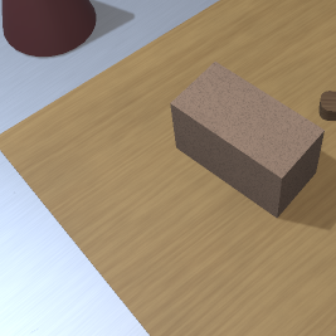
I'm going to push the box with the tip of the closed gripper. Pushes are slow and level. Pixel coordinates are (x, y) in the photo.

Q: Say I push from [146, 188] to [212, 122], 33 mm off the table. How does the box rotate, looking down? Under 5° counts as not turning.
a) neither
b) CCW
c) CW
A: c
